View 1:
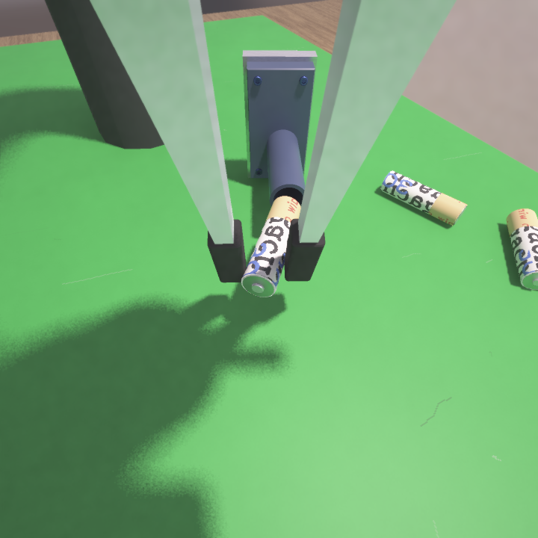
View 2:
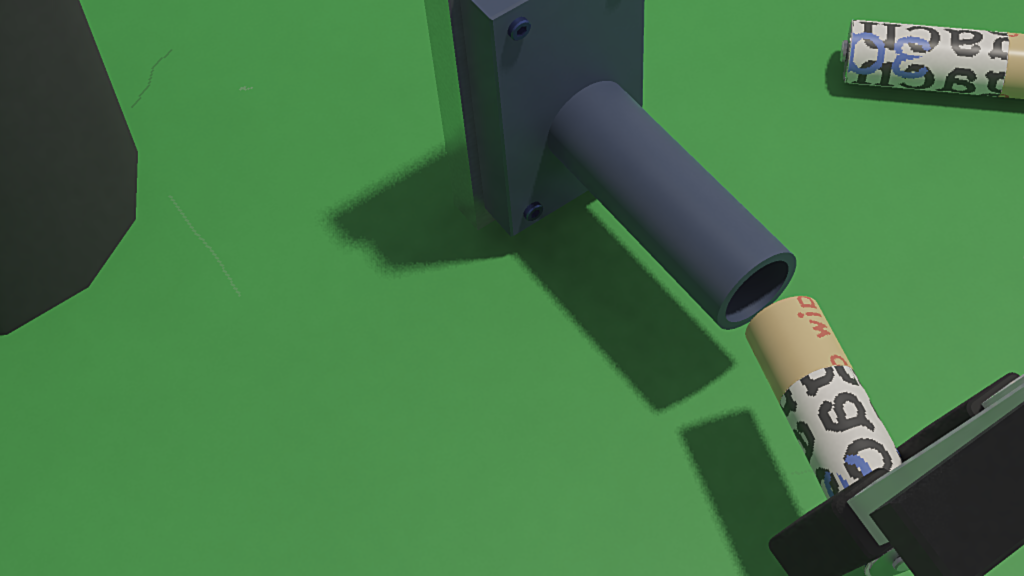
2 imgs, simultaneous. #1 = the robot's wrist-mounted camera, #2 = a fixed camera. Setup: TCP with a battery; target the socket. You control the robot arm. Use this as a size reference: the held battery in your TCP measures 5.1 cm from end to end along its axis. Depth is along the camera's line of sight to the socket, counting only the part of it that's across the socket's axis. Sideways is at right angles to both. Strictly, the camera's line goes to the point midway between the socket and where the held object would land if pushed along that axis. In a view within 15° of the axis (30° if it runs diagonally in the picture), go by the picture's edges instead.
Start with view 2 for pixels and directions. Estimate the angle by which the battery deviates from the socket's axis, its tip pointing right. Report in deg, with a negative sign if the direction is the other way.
15

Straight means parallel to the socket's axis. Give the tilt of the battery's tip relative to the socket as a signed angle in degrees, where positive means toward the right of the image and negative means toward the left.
+15°

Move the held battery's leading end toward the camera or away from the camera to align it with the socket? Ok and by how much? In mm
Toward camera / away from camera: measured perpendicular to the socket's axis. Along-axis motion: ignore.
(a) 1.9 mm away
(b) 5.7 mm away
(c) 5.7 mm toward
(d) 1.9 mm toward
a

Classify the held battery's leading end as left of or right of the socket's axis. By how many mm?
left, 0.5 mm

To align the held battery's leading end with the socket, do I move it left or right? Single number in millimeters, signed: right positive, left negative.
0.5
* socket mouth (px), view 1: x=288, y=199
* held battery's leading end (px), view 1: x=286, y=207
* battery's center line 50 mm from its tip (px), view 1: x=258, y=286
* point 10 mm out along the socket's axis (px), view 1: x=289, y=212
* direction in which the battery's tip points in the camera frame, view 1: [0.26, -0.74, 0.62]
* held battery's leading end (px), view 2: x=780, y=319
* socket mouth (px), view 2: x=757, y=291
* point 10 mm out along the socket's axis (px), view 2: x=793, y=327
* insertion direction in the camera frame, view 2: [-0.58, -0.66, 0.48]
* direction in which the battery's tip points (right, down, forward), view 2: [-0.31, -0.77, 0.55]
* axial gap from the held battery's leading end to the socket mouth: 7.9 mm
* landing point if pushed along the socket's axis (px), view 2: x=752, y=290
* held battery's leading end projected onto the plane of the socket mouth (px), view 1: x=285, y=197

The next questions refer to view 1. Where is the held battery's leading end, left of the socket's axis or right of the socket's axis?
left
